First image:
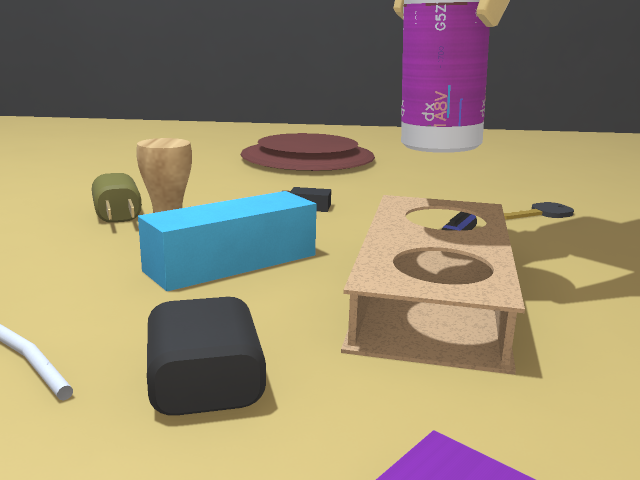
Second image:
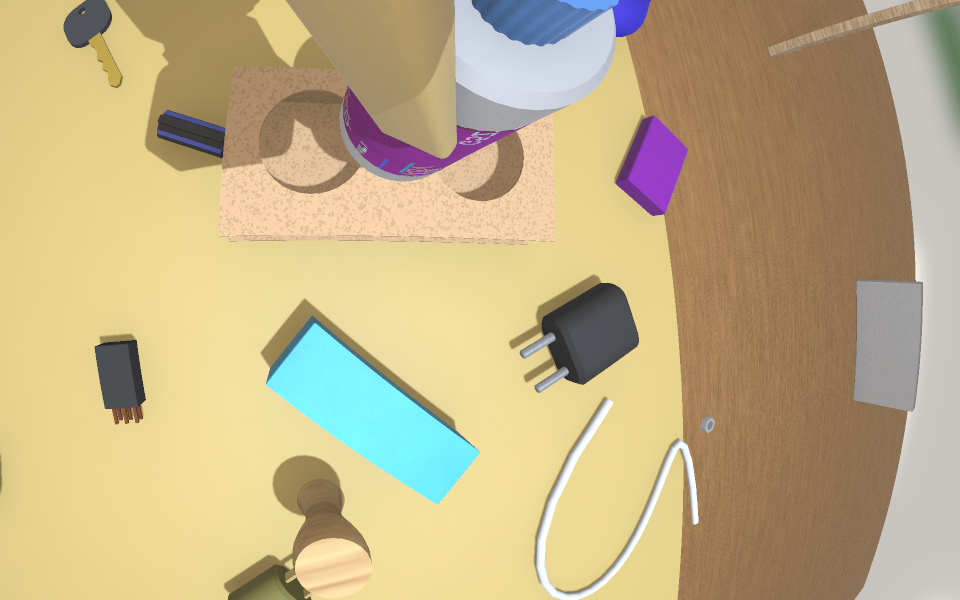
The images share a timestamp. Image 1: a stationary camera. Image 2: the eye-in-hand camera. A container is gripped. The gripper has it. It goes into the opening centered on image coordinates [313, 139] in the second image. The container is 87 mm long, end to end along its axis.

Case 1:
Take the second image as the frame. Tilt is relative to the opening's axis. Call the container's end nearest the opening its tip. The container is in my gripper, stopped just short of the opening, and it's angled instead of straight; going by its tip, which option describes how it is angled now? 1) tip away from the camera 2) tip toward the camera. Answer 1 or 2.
1
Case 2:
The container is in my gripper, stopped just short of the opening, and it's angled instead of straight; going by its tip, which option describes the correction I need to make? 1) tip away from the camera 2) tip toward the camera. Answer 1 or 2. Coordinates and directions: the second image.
2
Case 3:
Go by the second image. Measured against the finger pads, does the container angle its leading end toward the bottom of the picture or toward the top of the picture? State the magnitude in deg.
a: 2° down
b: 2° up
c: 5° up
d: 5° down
b
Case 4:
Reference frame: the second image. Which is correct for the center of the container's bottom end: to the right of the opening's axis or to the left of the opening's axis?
Right
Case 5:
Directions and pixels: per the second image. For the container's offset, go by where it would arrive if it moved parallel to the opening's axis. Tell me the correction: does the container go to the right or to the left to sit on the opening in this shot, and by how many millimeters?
To the left, 24 millimeters
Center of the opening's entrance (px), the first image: (445, 217)
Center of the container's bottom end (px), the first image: (441, 145)
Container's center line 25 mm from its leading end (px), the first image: (443, 88)
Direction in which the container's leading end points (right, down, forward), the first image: [0.02, 0.95, 0.33]
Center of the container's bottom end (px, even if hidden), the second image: (400, 122)
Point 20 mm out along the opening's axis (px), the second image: (316, 122)
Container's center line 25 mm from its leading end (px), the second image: (424, 94)
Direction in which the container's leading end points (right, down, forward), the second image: [-0.39, -0.10, 0.92]
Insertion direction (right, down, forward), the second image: [-0.39, -0.05, 0.92]
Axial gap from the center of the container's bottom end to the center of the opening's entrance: 41 mm
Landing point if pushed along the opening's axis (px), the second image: (376, 156)
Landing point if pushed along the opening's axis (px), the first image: (433, 231)
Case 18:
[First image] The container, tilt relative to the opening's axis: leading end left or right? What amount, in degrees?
3° right
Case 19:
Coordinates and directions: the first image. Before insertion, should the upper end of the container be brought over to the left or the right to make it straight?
right
